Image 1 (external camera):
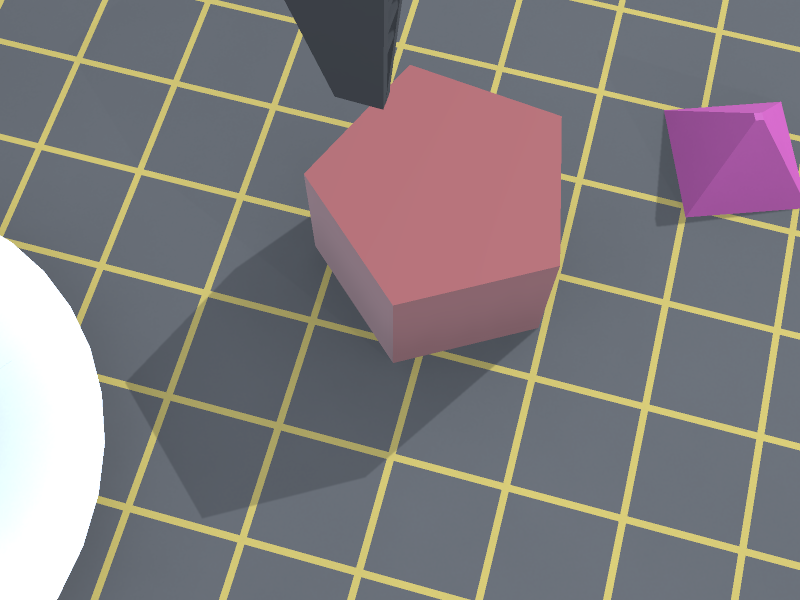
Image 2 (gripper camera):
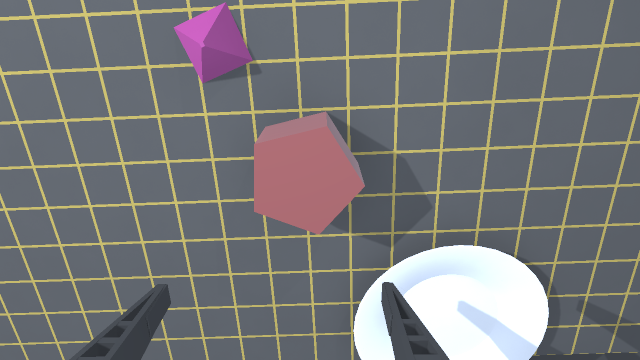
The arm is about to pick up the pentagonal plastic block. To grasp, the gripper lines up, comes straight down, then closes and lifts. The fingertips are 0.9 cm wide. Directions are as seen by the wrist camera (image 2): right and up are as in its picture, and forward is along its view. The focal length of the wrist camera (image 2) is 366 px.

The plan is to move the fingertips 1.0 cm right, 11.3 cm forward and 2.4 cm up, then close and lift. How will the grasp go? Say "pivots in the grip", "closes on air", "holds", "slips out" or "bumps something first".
slips out
